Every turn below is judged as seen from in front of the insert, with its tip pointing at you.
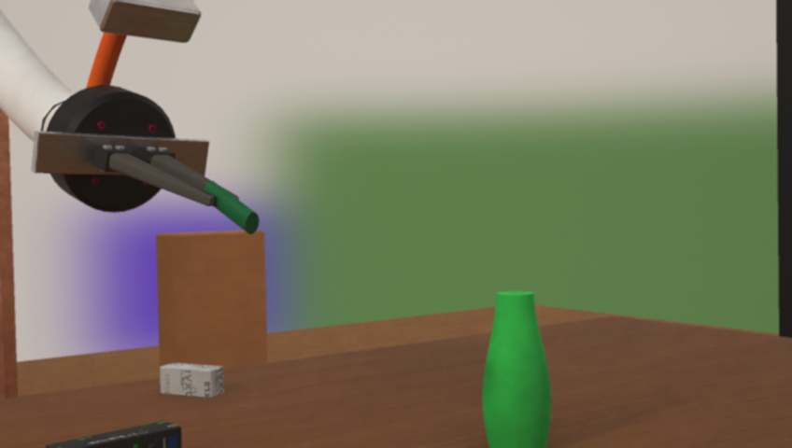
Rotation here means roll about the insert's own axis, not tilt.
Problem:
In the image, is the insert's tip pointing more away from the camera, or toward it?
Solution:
toward
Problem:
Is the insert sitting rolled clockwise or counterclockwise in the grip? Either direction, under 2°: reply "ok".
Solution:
counterclockwise
